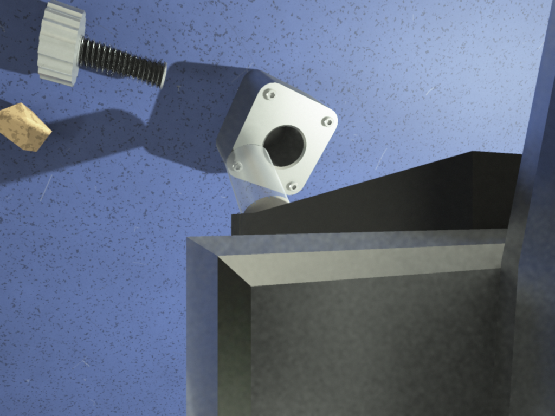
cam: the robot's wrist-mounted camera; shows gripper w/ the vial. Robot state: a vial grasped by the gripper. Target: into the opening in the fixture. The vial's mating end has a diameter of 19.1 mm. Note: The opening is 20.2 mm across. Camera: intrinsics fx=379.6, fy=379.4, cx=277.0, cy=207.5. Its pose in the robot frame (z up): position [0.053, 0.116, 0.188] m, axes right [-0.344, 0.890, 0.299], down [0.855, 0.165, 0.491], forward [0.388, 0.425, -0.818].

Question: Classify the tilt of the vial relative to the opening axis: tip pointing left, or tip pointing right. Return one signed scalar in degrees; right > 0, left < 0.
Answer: -1
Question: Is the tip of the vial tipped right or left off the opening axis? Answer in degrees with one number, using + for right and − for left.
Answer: -1
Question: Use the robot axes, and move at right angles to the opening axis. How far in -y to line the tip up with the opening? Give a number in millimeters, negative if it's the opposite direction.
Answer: -19
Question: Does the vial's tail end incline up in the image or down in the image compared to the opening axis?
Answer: down
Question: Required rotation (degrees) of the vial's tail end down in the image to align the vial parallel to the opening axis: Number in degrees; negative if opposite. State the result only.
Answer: -20
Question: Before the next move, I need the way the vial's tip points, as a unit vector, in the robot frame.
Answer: [-0.31, -0.14, -0.94]
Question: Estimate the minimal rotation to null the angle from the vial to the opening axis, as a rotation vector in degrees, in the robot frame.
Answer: [8, -18, 0]
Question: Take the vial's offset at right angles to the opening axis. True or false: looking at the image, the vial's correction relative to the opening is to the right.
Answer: True
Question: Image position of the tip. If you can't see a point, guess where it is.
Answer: x=246, y=159
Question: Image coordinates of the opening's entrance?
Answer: x=284, y=147
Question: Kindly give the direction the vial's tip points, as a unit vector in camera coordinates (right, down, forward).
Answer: [-0.30, -0.75, 0.59]
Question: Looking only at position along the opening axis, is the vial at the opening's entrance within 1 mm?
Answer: no
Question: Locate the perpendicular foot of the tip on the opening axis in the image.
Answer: x=291, y=156
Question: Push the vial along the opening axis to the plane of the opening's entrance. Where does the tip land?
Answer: x=241, y=151
